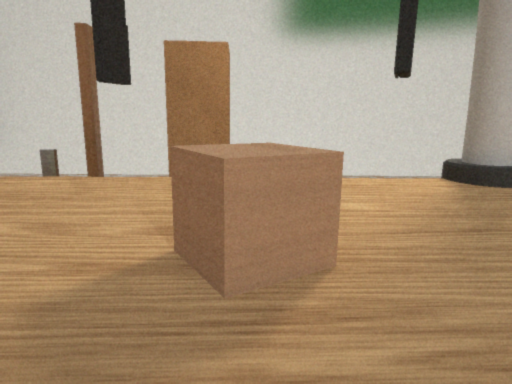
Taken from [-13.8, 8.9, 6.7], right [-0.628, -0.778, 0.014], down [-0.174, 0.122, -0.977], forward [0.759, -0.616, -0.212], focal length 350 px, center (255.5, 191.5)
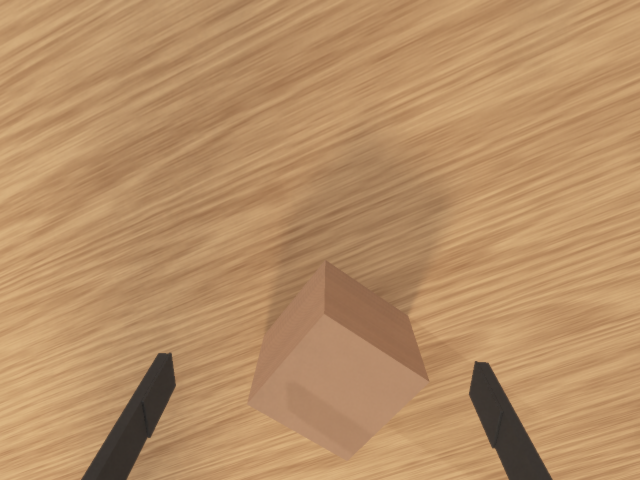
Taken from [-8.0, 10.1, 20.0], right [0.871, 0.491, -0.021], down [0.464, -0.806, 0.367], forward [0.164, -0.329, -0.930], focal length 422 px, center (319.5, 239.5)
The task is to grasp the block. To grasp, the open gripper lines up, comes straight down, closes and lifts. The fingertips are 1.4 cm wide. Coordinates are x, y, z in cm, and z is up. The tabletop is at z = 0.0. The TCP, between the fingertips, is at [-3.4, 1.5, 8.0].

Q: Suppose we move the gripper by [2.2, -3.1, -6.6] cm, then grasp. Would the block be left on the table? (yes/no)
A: no

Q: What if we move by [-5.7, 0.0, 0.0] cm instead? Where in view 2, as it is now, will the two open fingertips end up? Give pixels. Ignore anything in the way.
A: [14, 298] and [330, 306]

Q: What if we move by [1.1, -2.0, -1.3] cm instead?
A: [191, 394] and [452, 401]
